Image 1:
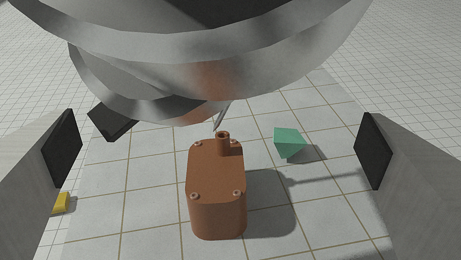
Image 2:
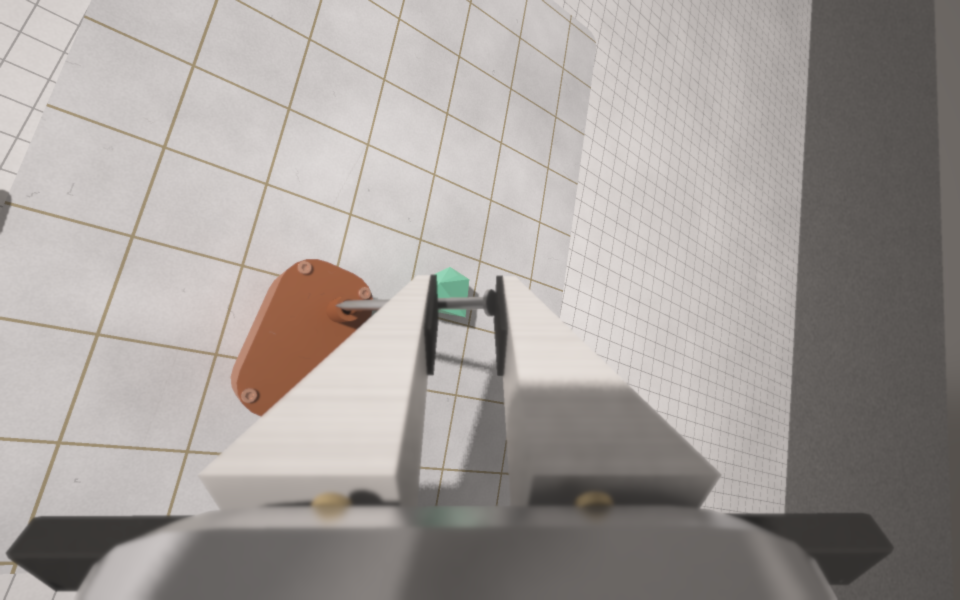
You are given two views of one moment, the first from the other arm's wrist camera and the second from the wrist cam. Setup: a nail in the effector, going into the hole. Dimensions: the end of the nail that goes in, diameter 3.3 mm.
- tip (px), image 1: (213, 131)
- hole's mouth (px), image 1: (222, 134)
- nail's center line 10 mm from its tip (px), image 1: (220, 117)
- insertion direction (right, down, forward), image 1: [0.05, 0.81, 0.58]
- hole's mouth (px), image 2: (349, 307)
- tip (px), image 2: (336, 305)
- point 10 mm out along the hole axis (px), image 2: (358, 305)
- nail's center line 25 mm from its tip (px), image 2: (398, 304)
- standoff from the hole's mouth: 4 mm
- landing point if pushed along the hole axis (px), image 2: (333, 306)
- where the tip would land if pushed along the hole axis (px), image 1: (213, 137)

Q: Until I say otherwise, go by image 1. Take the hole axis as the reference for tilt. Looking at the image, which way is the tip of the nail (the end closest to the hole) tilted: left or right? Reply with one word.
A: left

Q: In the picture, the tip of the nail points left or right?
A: left

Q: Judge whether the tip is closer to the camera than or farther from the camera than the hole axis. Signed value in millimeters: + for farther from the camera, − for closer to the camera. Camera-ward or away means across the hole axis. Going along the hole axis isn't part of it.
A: -1

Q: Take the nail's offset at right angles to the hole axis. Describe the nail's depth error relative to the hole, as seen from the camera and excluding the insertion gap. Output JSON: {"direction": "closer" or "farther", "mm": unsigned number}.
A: {"direction": "closer", "mm": 1}

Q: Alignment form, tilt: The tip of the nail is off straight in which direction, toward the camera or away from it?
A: The tip is off straight by 8° toward the camera.

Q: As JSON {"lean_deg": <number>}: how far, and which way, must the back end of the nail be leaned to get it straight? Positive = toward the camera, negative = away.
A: {"lean_deg": 8}

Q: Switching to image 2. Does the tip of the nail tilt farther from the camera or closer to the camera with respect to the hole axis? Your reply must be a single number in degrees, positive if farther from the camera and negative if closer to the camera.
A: -29

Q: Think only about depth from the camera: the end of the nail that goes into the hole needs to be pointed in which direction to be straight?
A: Away from the camera
